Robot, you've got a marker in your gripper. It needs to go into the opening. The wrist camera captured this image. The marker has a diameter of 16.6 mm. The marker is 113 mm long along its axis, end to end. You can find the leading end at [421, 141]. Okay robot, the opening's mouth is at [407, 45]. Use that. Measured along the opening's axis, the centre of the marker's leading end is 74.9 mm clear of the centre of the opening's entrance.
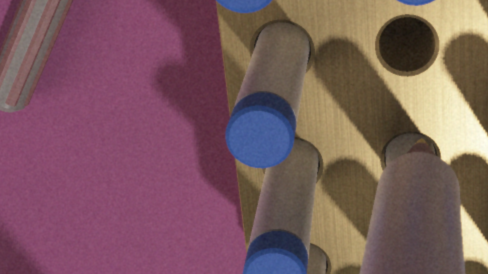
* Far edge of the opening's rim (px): [411, 72]
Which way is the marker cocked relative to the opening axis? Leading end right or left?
Right
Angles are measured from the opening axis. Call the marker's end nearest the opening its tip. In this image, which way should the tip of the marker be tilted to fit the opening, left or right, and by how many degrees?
Left, 3 degrees
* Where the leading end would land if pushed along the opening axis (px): [407, 49]
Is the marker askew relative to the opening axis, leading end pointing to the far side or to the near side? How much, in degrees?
Far side, 8 degrees
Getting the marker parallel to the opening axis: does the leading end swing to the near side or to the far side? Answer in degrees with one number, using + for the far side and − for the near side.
-8
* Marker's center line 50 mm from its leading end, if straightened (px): [437, 244]
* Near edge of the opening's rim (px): [403, 18]
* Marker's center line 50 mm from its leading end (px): [417, 213]
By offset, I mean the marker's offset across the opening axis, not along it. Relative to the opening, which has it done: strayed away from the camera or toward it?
away
